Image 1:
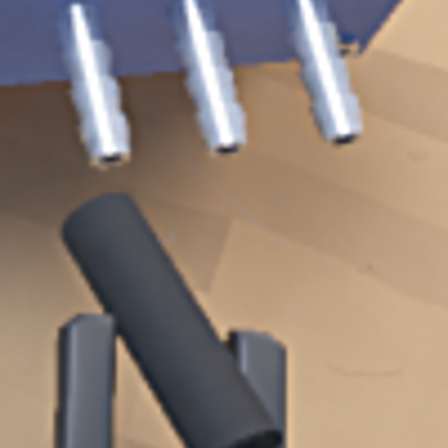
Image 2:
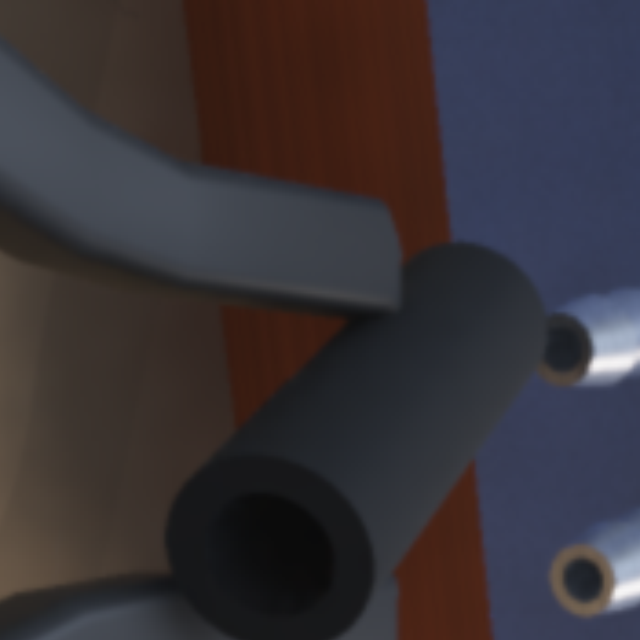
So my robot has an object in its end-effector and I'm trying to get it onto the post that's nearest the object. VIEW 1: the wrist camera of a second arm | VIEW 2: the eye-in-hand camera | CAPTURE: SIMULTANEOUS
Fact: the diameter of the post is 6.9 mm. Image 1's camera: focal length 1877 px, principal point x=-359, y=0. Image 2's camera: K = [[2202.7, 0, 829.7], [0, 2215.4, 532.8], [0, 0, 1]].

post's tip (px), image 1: x=110, y=159
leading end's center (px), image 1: x=95, y=217
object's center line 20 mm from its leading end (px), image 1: x=166, y=333
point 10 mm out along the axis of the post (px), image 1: x=126, y=224
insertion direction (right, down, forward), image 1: [-0.10, -0.87, 0.48]
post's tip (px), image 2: x=560, y=349
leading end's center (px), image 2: x=467, y=321
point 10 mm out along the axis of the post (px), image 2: x=493, y=366
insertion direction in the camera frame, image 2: [0.35, -0.19, 0.92]
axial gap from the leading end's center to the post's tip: 7.3 mm
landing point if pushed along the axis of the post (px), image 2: x=517, y=311
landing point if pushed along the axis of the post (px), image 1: x=85, y=170
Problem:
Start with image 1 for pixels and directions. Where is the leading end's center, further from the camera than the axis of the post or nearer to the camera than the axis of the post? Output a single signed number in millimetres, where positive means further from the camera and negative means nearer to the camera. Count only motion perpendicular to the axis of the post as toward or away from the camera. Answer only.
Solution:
2.2
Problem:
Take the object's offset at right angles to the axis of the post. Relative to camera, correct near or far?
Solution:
Near
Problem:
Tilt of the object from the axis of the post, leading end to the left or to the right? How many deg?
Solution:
left, 16°
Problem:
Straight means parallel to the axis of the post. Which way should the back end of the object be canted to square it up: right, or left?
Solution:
It should be canted left.
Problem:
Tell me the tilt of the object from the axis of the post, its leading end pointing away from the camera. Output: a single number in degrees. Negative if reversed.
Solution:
8
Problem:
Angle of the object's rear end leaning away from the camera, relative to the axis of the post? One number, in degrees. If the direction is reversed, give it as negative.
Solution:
-8
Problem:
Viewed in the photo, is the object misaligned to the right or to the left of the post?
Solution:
Left
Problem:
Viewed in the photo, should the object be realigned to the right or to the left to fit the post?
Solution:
Right
